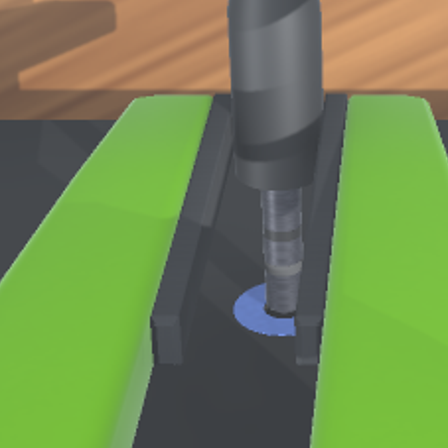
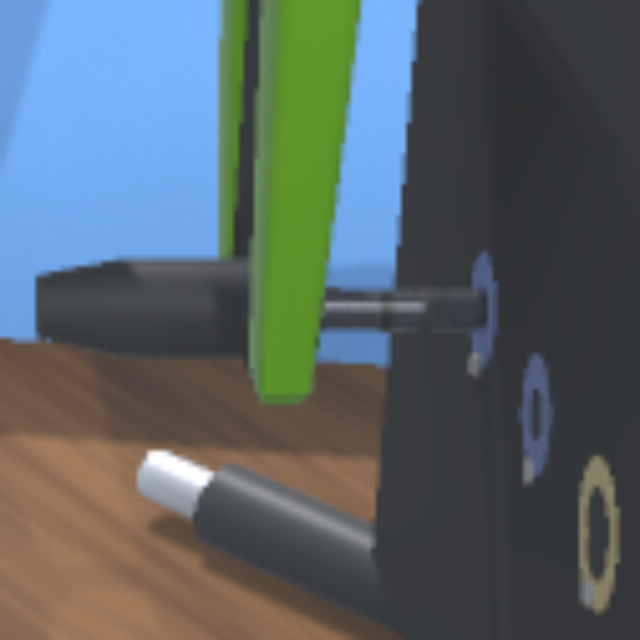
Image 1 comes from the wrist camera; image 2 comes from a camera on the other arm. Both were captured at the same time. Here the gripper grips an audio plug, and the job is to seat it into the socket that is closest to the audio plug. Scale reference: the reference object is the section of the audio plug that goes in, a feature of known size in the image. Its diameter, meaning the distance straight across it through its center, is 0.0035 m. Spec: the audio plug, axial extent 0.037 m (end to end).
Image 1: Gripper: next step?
It's lined up and straight, so slide it straight in.
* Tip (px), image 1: (285, 305)
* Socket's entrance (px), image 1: (285, 307)
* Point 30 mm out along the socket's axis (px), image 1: (274, 3)
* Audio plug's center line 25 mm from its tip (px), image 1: (276, 56)
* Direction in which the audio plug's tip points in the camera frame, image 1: [0.00, 0.92, 0.38]
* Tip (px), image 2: (481, 310)
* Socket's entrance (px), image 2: (482, 310)
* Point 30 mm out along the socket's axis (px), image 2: (120, 307)
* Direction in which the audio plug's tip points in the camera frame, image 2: [0.98, -0.01, 0.21]
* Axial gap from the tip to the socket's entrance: 0.2 mm
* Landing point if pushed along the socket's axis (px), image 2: (482, 310)
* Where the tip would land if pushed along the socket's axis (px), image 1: (285, 307)

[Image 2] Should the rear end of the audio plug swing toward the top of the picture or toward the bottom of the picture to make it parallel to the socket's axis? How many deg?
0.0°

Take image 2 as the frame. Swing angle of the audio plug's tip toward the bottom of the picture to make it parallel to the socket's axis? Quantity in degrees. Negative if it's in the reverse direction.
0.0
